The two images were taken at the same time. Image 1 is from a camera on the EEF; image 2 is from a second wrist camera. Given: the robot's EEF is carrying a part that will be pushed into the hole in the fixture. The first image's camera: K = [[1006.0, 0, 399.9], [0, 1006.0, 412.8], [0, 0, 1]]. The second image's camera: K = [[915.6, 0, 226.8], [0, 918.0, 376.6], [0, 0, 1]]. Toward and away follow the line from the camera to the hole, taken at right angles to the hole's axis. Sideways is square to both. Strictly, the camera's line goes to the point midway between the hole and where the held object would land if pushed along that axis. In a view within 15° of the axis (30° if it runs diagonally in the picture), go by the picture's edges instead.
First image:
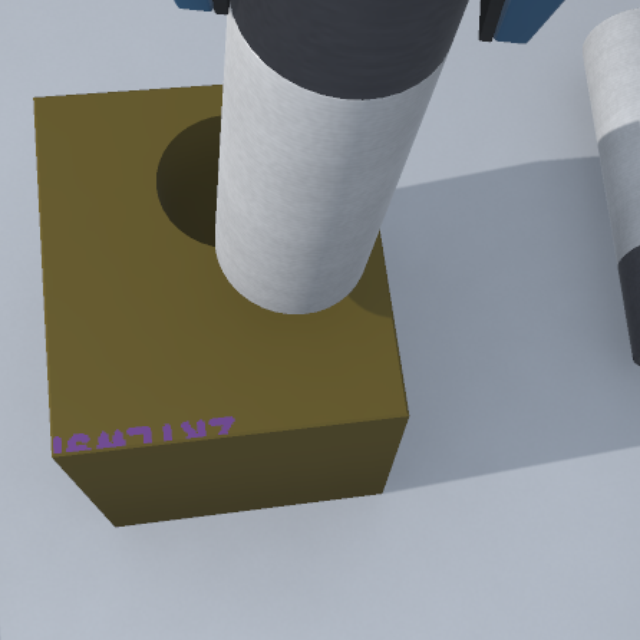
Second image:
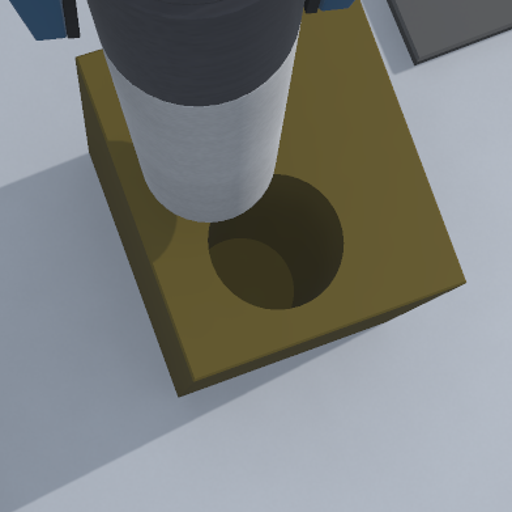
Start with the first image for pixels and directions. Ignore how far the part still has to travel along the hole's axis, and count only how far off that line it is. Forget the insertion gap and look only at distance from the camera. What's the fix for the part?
Move it away from the camera.
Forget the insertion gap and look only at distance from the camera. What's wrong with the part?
Too close to the camera.
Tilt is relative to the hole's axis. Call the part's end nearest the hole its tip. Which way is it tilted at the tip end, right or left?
left
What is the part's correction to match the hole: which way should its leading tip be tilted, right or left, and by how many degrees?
Right, 6 degrees
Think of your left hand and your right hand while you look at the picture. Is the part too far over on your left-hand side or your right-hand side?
It's too far over on the right-hand side.
